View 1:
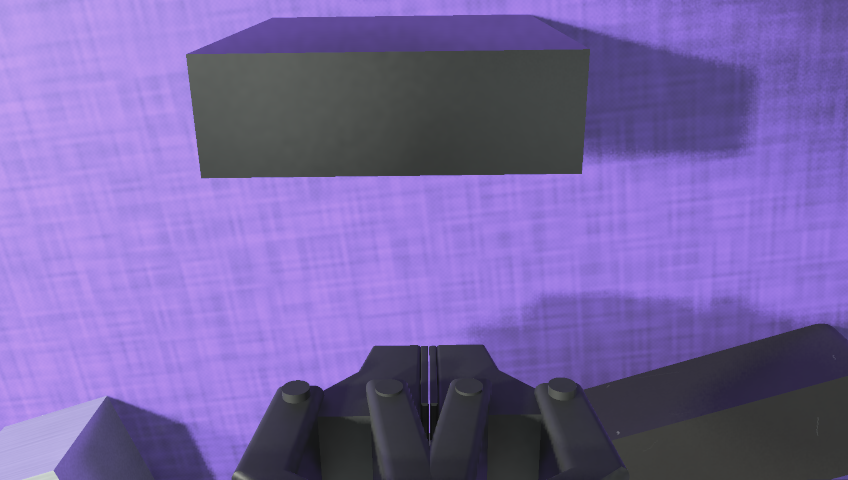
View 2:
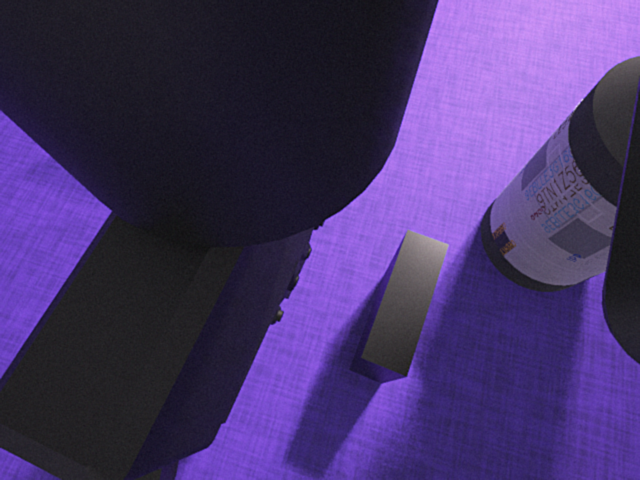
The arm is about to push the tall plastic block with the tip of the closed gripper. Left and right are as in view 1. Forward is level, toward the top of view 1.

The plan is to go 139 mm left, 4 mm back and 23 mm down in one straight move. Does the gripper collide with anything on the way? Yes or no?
No
